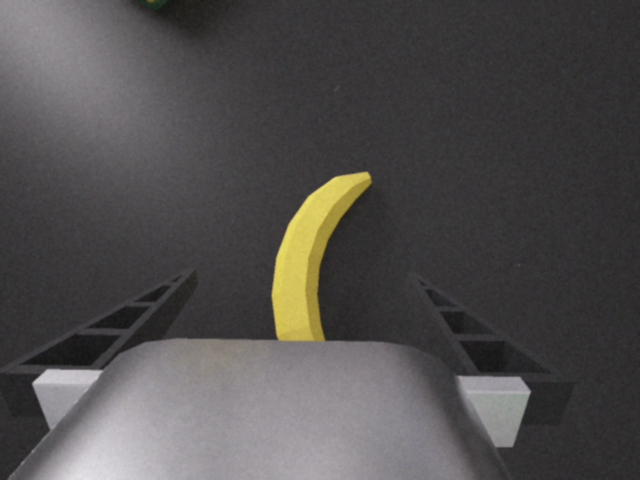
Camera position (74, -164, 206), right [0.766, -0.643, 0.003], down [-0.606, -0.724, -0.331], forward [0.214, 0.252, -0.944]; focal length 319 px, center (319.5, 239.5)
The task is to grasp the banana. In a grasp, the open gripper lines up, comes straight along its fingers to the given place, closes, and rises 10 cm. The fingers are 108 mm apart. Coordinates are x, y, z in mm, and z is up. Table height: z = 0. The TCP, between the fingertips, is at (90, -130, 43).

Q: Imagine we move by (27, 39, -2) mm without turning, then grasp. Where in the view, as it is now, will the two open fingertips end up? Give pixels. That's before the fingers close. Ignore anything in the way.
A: (201, 196) and (389, 198)

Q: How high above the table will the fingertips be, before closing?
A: 42 mm

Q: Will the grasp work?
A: No
